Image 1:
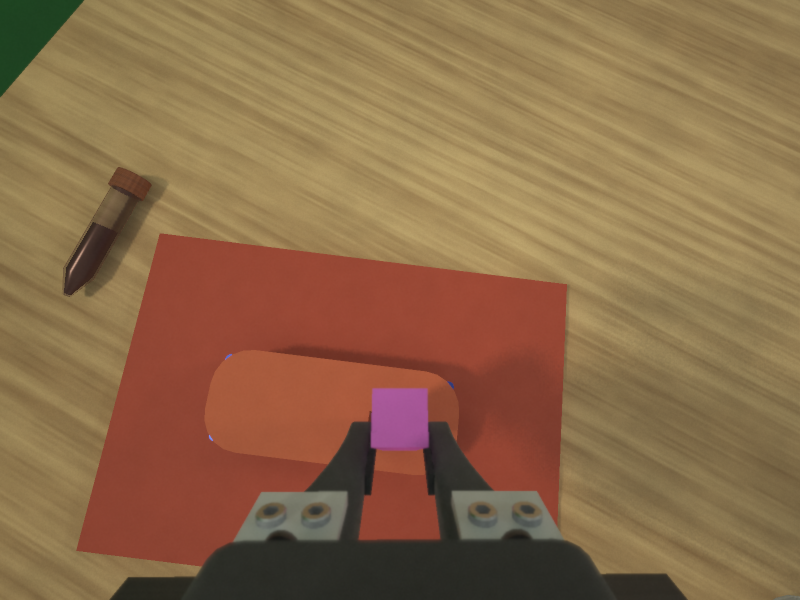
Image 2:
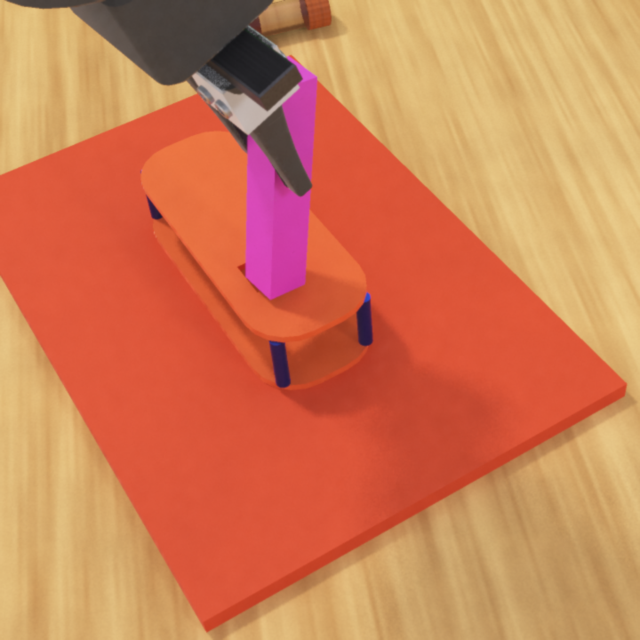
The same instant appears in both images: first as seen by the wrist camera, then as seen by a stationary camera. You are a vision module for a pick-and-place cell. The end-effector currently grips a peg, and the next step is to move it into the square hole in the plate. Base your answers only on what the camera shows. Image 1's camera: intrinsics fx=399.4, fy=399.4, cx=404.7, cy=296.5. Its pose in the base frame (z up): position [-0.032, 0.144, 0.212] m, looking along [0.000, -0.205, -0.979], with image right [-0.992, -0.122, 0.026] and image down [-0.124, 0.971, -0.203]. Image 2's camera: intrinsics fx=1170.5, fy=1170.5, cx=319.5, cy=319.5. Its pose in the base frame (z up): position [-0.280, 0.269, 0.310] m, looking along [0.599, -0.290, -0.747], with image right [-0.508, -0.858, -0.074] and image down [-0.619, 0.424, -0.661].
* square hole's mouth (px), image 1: (383, 430)
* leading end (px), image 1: (399, 433)
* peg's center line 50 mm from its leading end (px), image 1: (399, 424)
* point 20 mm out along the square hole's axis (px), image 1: (382, 436)
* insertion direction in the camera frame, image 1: [-0.03, 0.20, 0.98]
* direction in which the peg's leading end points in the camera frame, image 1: [-0.01, 0.37, 0.93]
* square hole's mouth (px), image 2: (265, 270)
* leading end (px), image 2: (275, 280)
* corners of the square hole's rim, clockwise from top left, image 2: (236, 266), (274, 249), (295, 274), (257, 292)
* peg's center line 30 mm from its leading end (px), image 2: (278, 206)
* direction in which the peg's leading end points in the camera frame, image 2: [-0.05, 0.74, 0.67]
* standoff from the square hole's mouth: 1.4 mm
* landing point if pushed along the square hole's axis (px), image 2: (275, 283)
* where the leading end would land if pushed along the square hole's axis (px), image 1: (399, 432)

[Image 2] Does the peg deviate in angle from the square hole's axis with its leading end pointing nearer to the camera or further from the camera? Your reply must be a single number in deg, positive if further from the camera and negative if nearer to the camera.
-6

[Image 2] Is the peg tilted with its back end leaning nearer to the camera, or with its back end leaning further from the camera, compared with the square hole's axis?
further

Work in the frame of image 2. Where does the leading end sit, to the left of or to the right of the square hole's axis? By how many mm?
right, 2.5 mm

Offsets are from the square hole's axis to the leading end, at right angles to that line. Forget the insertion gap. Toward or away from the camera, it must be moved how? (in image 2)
Away from the camera

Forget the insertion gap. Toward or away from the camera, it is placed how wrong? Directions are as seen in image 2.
Too much toward the camera

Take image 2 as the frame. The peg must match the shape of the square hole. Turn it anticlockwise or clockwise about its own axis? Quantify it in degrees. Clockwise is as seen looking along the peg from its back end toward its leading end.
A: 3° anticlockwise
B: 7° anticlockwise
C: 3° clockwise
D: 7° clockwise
D

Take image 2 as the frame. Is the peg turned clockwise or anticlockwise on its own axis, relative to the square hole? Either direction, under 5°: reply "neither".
anticlockwise

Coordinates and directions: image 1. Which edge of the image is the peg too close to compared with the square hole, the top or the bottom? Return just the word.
bottom

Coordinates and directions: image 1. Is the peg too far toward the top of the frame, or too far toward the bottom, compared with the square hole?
Too far toward the bottom

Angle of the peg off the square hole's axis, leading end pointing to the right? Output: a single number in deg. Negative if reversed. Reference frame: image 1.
1
